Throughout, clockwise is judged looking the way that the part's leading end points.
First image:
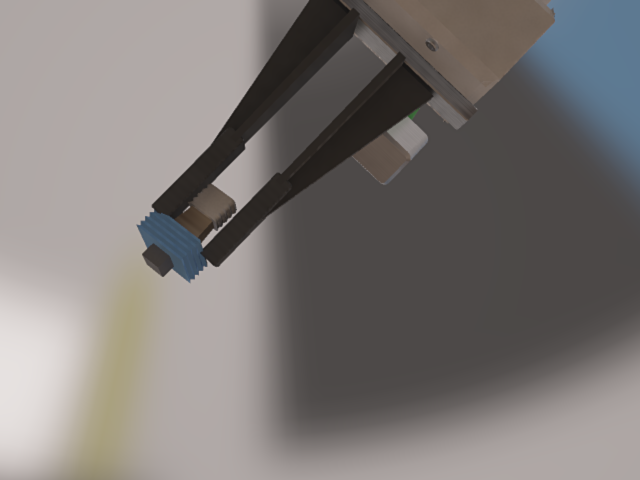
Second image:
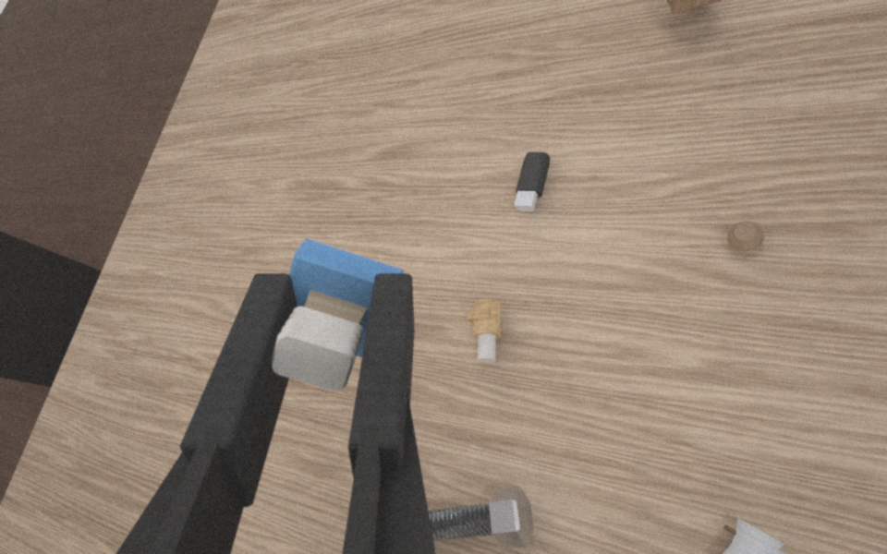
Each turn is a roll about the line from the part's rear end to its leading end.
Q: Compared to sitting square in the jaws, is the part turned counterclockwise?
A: No
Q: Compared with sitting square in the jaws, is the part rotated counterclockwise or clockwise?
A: Clockwise
